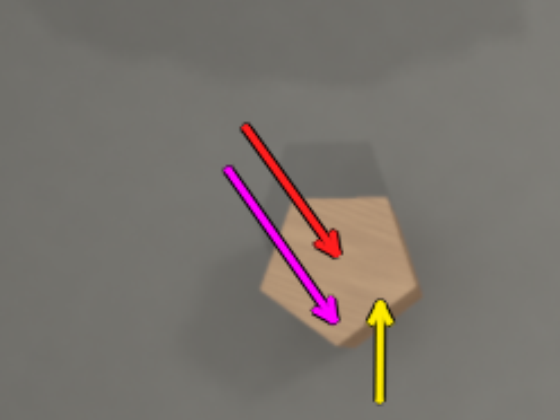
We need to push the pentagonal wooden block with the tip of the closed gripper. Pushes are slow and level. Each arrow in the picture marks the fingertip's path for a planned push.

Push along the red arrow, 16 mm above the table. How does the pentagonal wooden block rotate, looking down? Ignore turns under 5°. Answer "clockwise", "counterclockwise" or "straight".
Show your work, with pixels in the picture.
The push goes from (245, 127) to (336, 253).
In the picture, it goes mostly down.
The center of mass is at (348, 270).
The push's line passes through the center of mass.
Pushing down, through the center of mass, slides it with almost no turn.
Answer: straight
